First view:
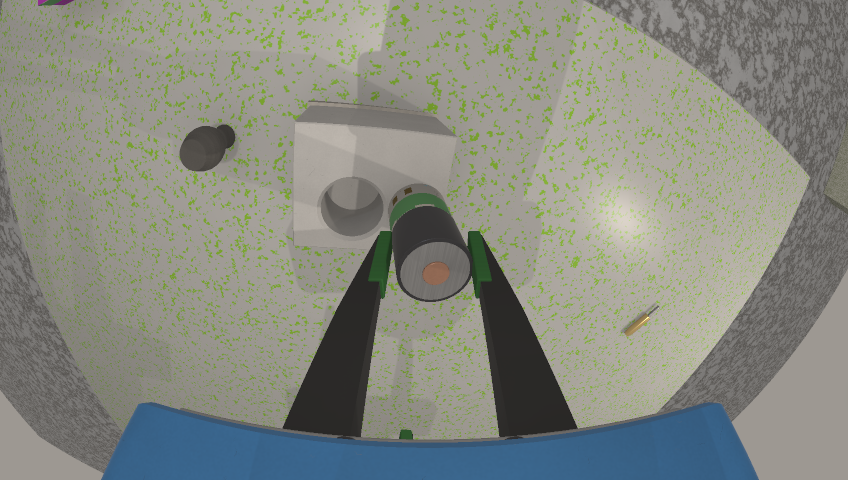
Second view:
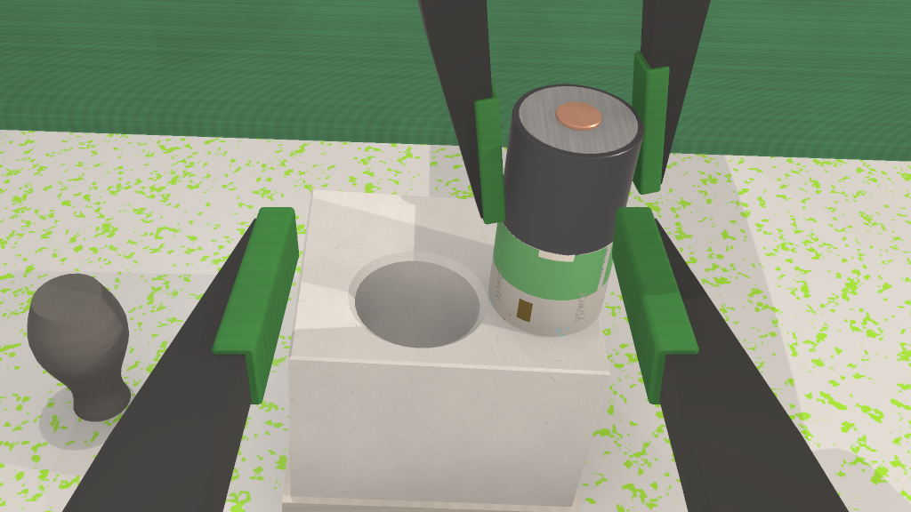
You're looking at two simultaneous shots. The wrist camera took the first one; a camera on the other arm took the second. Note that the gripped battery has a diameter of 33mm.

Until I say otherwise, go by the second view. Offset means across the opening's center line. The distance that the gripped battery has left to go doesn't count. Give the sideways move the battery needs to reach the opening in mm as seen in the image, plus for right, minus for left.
-36 mm
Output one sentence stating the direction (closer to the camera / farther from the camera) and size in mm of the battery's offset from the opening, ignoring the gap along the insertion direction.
The battery is 8 mm farther from the camera.
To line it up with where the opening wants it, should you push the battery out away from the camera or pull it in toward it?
Pull in
